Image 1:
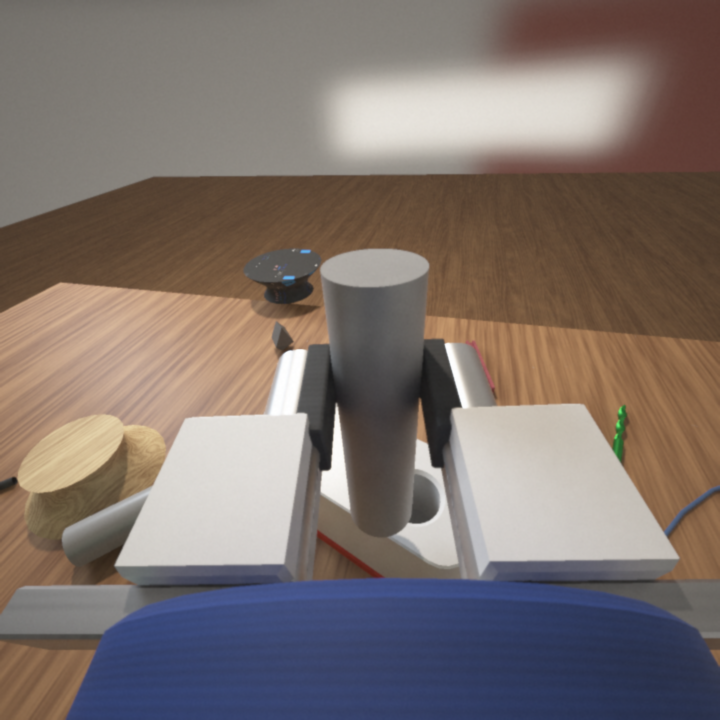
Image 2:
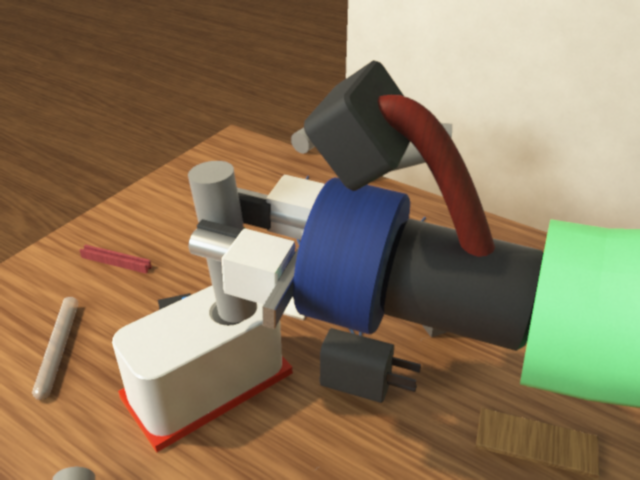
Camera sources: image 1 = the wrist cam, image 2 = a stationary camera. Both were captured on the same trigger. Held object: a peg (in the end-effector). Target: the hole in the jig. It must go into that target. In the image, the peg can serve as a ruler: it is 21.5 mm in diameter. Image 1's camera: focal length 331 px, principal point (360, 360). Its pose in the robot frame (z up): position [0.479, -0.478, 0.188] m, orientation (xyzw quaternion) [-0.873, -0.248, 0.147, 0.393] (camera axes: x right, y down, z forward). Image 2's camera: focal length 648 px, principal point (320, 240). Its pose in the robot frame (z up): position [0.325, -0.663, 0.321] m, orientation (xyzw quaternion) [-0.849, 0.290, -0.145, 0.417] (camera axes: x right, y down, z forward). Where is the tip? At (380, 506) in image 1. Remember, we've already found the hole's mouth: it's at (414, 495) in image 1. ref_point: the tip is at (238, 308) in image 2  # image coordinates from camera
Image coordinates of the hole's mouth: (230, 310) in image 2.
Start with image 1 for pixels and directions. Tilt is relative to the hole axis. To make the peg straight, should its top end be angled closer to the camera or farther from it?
It should be angled closer to the camera.
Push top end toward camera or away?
toward
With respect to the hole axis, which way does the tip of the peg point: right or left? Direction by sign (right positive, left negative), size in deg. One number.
0
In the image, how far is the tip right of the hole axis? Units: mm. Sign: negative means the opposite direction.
-12
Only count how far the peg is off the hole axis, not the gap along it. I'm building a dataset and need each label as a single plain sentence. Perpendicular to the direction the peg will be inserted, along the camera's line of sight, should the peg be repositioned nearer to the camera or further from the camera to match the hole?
It should be repositioned further from the camera.
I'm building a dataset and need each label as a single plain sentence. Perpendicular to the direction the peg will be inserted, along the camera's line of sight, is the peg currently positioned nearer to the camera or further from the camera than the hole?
It is positioned nearer to the camera.
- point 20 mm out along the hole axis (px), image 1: (416, 469)
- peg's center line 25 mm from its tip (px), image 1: (379, 460)
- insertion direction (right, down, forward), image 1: [0.06, 0.76, 0.65]
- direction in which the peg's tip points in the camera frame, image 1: [0.05, 0.81, 0.58]
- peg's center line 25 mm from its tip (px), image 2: (231, 273)
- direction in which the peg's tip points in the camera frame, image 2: [0.08, 0.81, 0.58]
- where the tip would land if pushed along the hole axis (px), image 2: (240, 332)
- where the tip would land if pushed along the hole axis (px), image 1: (381, 528)
